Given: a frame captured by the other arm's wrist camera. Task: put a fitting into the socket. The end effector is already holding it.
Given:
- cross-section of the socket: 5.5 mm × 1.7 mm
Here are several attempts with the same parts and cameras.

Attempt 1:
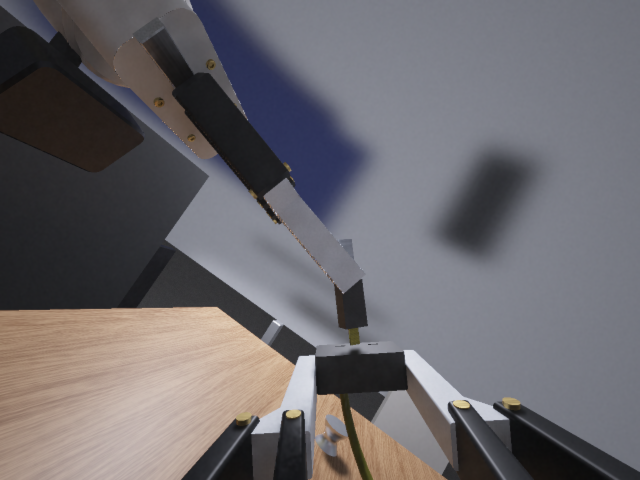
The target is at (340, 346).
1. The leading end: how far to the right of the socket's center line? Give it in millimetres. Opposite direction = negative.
7

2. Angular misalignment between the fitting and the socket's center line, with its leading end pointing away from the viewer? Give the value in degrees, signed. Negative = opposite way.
0

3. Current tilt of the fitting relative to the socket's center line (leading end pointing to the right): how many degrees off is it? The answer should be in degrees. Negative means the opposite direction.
3

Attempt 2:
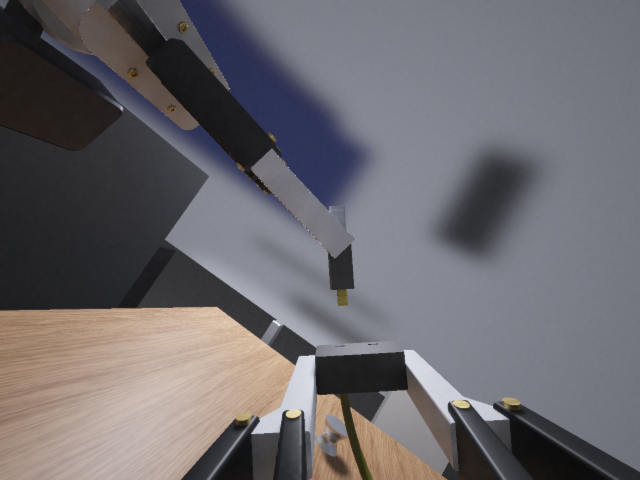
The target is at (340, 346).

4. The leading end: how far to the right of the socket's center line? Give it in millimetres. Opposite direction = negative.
3

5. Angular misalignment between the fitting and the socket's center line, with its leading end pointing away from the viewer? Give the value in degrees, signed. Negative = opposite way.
2

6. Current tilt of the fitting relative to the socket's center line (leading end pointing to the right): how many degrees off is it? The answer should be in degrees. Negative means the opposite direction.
0

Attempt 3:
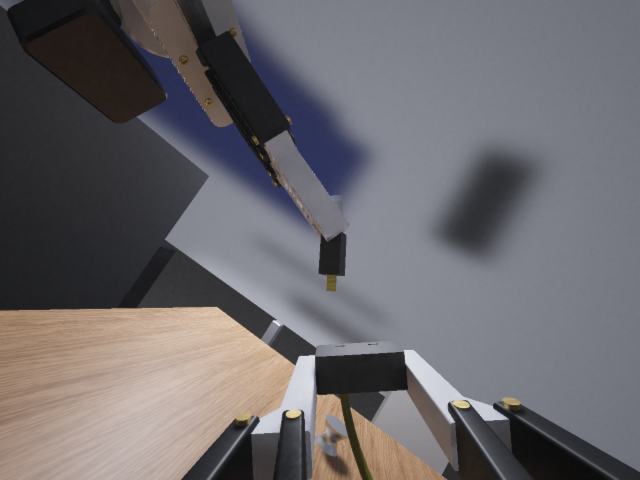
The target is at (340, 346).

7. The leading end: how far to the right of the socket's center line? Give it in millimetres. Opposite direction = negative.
-3

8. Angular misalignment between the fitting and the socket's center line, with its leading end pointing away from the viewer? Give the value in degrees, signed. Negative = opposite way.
-3

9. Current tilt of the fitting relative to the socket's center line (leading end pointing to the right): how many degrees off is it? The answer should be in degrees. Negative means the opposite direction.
-7

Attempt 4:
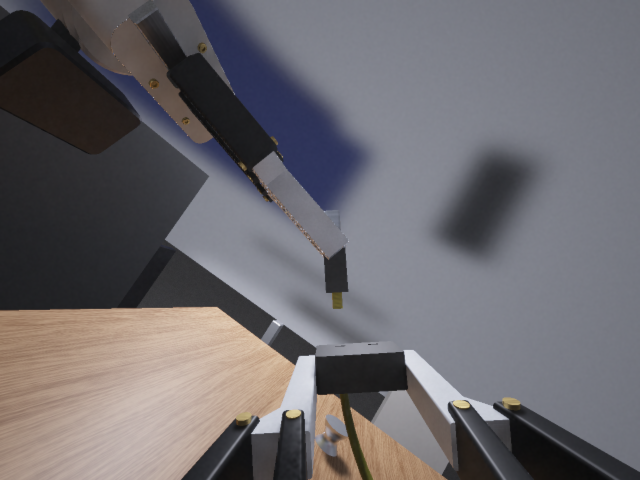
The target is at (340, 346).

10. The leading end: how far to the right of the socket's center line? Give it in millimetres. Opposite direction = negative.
0

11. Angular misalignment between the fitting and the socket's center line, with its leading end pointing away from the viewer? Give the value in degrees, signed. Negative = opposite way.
0

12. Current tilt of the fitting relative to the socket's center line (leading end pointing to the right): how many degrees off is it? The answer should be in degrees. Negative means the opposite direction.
0
